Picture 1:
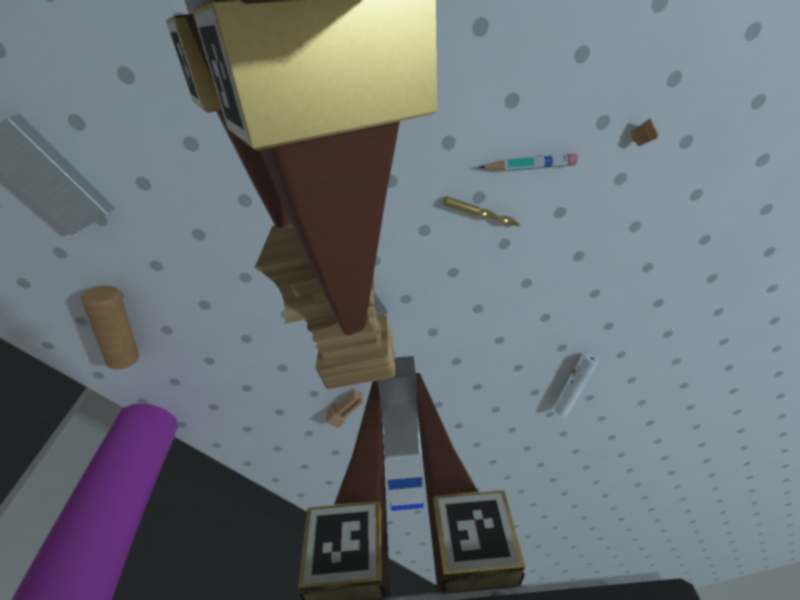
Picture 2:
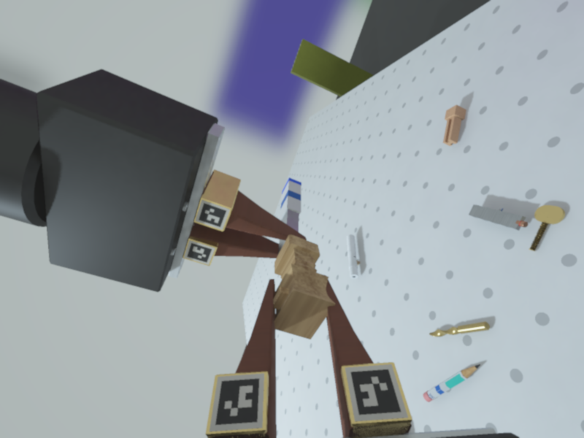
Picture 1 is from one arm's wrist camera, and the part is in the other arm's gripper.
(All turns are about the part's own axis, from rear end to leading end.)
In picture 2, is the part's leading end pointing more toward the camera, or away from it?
Away

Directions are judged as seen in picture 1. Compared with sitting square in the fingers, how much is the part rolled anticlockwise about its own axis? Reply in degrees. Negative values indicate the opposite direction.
-29

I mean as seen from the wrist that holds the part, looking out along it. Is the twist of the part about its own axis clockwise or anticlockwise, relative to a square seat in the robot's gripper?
Clockwise

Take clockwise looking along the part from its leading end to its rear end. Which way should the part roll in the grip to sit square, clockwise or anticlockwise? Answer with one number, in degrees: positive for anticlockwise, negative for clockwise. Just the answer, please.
-29

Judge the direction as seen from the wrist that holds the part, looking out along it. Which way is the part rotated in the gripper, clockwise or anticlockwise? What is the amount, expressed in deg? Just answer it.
29 degrees clockwise
